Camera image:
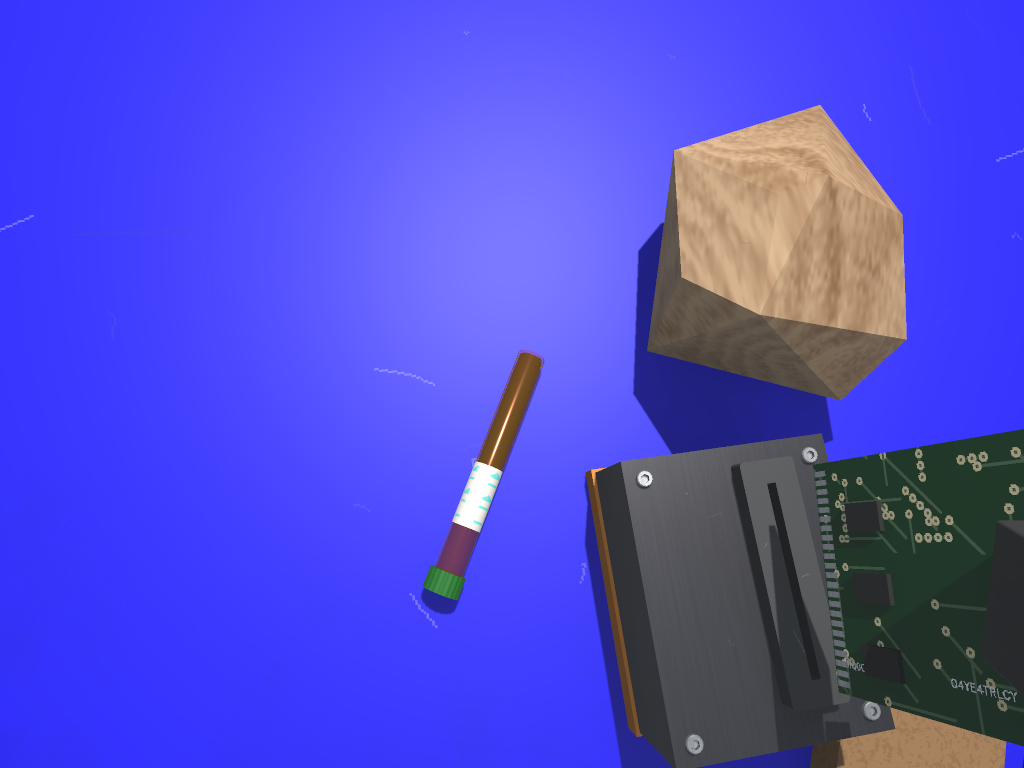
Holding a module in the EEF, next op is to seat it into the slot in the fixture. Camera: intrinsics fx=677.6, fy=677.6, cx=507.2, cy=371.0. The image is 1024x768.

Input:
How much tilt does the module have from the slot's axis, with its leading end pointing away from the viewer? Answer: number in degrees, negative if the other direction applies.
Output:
-9
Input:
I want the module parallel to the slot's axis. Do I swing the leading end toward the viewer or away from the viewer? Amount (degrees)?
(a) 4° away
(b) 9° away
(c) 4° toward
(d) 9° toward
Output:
b
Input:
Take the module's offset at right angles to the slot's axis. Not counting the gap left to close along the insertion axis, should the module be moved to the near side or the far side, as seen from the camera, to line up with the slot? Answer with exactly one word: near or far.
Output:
far
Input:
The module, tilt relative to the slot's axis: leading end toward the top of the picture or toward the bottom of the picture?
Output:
down
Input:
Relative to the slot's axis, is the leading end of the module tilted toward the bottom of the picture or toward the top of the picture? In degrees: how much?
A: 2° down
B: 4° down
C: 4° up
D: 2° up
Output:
A
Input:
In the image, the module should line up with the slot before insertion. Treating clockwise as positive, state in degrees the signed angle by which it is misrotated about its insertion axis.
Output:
+8°
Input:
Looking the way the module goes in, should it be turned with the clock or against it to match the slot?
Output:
Against it
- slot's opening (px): (793, 578)
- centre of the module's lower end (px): (827, 573)
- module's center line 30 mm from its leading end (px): (940, 580)
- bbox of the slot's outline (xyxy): [767, 482, 820, 680]
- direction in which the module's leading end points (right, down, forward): [-0.24, 0.24, 0.94]
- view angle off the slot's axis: 27°
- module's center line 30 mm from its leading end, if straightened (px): (917, 583)
